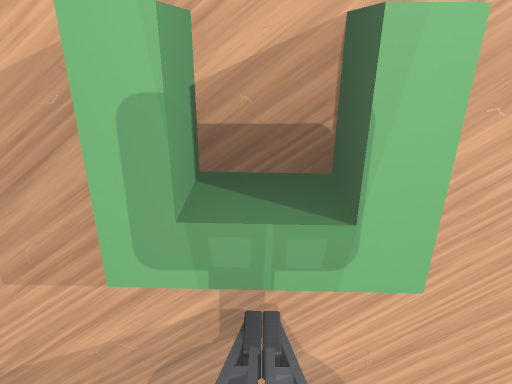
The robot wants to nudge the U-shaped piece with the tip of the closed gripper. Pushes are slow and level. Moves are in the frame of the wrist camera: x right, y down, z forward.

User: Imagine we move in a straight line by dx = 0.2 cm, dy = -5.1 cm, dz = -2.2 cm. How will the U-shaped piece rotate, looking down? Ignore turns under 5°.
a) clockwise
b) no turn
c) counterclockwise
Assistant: b

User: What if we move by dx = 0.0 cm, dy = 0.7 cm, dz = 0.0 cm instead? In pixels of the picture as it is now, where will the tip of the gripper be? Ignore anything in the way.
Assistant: (262, 343)

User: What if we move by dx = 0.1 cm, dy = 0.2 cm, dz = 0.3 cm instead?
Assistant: (264, 325)
